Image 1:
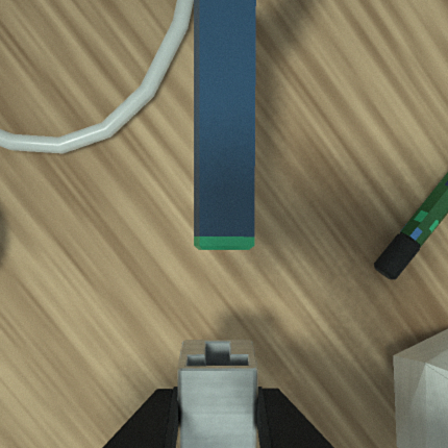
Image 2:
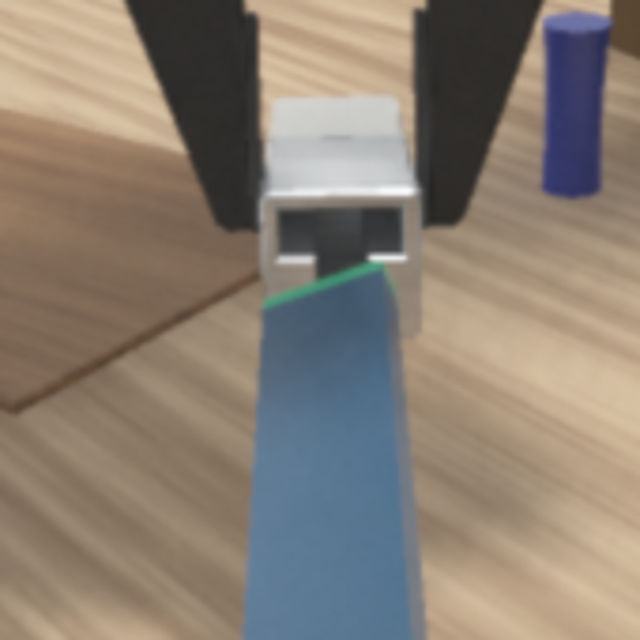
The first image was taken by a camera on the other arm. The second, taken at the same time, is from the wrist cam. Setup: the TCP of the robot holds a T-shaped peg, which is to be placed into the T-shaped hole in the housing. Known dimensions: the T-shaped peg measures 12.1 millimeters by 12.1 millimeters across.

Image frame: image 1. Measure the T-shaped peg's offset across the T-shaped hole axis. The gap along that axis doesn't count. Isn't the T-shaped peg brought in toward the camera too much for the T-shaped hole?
Yes

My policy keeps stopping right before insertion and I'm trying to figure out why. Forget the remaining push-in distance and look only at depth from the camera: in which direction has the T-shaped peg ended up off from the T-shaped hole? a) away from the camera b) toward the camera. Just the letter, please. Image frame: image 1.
b

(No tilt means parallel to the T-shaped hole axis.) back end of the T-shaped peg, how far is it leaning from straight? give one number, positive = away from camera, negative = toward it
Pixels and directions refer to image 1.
+10°

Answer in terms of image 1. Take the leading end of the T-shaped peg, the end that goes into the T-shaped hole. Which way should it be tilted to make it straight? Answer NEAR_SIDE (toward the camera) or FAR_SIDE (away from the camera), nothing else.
FAR_SIDE
